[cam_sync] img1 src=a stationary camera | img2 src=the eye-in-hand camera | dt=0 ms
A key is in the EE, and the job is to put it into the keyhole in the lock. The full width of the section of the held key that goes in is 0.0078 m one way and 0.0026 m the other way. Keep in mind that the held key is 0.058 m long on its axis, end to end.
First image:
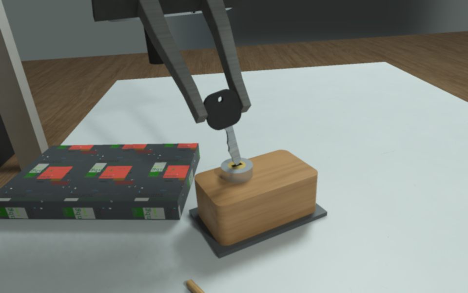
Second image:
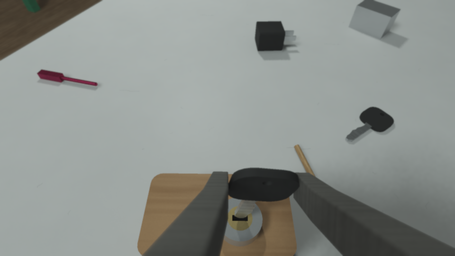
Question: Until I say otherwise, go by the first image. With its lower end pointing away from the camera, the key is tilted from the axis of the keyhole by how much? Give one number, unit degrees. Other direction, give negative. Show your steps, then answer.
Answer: Lower end at (236, 164)
50 mm back along its center line: (220, 102)
If it were straight, that would be at (233, 101)
The difference has a component of 0.9 px farther from the camera
At about 0.46 px/mm, that's 0.9 / 0.46 = 2.0 mm
Its top leans asin(2.0 / 50) = 2° that way, so its lower end points closer to the camera
Answer: -2
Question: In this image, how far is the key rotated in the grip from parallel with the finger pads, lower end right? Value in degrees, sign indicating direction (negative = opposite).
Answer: 8
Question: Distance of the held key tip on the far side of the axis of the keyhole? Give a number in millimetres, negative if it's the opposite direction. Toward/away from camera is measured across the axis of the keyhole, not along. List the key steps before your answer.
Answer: The first image: lower end at (236, 164), keyhole at (236, 165)
The second image: lower end at (240, 215), keyhole at (239, 217)
Let g be the gap along the axis, d the offset away from the first image's camera, and s the offset to the right in the first image
s ≈ 0.1 mm
In the first image it looks 0.7 mm out along the axis: 0.87 g + 0.49 d = 0.7
In the second image it looks 1.3 mm out along the axis: 0.37 g - 0.89 d + 0.29 s = 1.3
Solving: g = 1.3 mm, d = -0.9 mm
Answer: -0.9
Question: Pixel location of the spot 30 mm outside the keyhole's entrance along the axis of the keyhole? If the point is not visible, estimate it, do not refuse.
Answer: (234, 129)
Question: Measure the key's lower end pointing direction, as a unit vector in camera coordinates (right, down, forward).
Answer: [0.24, 0.89, 0.40]
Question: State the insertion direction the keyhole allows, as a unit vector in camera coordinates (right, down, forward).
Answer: [0.06, 0.89, 0.44]
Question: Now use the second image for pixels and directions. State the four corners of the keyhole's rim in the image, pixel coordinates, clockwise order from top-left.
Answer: (232, 214), (247, 215), (247, 221), (232, 220)
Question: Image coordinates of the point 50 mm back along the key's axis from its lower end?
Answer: (265, 181)
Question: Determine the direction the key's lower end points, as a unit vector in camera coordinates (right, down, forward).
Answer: [-0.15, 0.54, 0.82]
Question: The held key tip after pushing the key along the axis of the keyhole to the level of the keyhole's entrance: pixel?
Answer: (240, 216)
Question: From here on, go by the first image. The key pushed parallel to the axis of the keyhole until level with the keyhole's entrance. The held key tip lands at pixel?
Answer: (236, 165)
